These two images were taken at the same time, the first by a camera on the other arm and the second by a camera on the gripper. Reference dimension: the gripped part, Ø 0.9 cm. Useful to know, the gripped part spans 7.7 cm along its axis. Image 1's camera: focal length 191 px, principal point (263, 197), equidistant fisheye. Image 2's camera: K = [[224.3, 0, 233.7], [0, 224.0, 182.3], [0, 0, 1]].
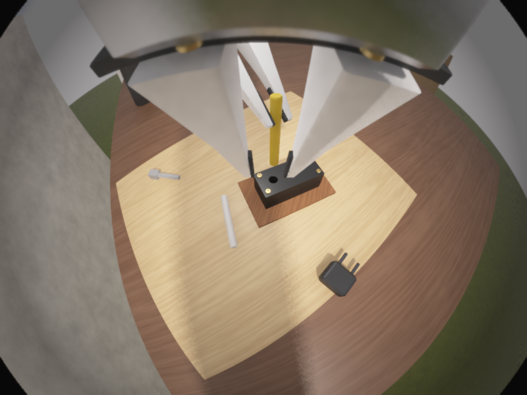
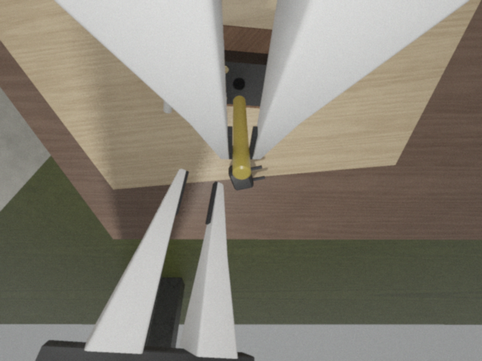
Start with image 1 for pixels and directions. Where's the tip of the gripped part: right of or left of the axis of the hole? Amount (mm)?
0 mm
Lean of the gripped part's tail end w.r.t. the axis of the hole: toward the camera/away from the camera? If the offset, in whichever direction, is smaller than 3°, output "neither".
neither
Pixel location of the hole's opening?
(273, 179)
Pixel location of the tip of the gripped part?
(273, 163)
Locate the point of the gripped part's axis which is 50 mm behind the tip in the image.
(275, 123)
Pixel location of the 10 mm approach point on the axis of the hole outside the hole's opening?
(273, 174)
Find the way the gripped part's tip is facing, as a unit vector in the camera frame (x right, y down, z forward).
[0.02, 0.48, 0.88]
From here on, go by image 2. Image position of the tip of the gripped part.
(239, 101)
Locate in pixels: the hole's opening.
(239, 84)
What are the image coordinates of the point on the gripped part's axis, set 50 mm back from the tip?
(240, 141)
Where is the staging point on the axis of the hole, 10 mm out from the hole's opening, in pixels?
(239, 89)
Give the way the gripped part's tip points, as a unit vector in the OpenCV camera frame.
[0.00, -0.72, 0.70]
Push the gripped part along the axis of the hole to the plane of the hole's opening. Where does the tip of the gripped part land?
(238, 84)
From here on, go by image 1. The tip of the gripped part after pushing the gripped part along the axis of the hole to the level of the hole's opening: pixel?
(273, 179)
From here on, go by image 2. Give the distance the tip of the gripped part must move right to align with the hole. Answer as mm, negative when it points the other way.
0
